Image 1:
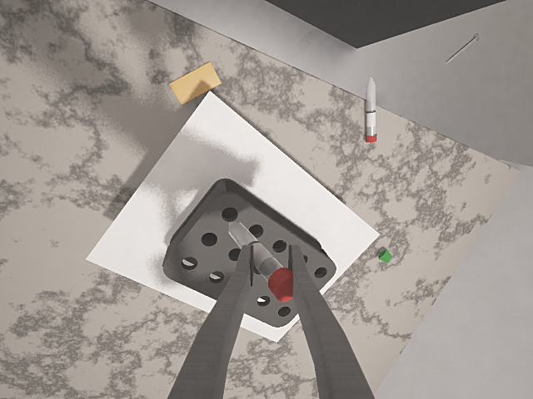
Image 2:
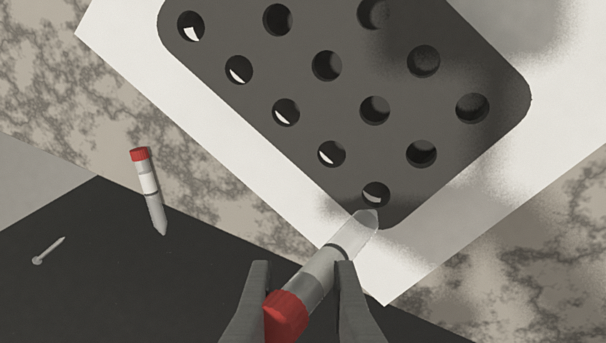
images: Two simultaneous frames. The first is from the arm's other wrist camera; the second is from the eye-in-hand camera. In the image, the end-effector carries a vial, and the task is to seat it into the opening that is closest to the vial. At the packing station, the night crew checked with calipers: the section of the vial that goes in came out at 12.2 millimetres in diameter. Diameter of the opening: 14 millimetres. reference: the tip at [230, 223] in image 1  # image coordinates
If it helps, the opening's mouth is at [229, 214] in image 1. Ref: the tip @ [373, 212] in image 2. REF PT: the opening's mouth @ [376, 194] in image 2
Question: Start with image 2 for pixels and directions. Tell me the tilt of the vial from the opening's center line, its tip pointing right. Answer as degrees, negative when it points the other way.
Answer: 16.6
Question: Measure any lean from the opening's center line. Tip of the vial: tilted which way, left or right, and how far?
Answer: 16.6° to the right
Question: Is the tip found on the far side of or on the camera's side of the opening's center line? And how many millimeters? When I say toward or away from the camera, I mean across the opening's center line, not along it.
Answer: far side, 0.7 mm
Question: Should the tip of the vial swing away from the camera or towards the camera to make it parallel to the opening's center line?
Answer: away
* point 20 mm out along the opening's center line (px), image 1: [231, 225]
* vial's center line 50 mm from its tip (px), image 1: [258, 255]
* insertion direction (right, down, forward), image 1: [-0.21, -0.36, 0.91]
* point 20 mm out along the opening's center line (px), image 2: [373, 213]
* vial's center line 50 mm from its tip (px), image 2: [324, 268]
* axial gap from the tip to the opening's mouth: 17.7 mm
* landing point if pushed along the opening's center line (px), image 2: [376, 196]
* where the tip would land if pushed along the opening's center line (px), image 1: [229, 213]
